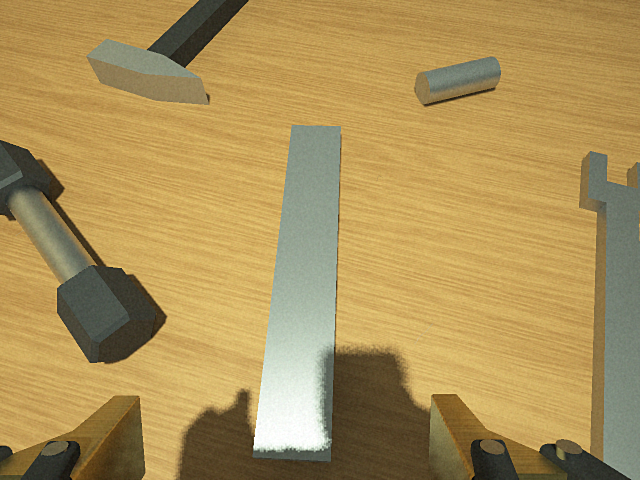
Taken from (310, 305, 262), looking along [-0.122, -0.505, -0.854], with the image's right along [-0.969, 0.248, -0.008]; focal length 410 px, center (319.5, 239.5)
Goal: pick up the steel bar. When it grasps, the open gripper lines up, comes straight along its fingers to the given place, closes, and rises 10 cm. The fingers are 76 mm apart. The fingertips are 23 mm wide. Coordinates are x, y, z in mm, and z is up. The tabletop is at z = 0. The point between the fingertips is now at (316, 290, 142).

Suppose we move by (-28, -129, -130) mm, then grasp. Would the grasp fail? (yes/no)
no
